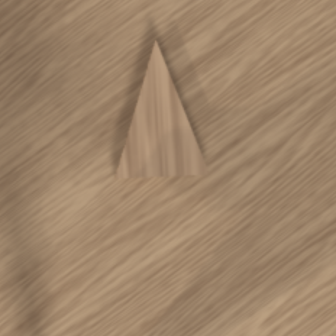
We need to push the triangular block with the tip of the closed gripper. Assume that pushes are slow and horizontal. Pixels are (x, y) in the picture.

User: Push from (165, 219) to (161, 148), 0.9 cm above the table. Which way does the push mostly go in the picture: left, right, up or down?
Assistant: up

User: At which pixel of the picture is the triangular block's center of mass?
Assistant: (159, 131)

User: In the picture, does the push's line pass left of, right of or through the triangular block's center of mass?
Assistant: Through it

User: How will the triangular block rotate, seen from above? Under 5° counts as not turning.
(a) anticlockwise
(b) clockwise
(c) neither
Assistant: c
